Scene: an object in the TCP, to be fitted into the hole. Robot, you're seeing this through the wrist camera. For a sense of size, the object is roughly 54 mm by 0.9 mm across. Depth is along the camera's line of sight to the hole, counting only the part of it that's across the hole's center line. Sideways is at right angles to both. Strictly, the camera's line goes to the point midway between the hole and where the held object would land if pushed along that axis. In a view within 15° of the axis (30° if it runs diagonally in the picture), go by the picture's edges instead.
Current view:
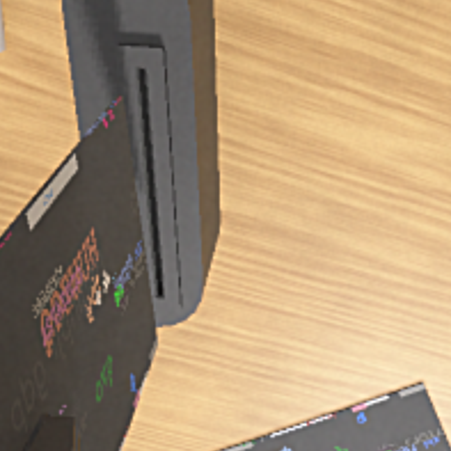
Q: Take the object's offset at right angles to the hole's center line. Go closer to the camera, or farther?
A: Farther.
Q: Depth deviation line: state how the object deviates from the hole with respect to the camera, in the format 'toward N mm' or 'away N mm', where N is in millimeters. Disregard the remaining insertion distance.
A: toward 2.7 mm
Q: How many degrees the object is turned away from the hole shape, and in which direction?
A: 3° counterclockwise
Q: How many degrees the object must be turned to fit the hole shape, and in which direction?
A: 3° clockwise
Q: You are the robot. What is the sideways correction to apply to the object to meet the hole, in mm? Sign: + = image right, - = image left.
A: -1.4 mm
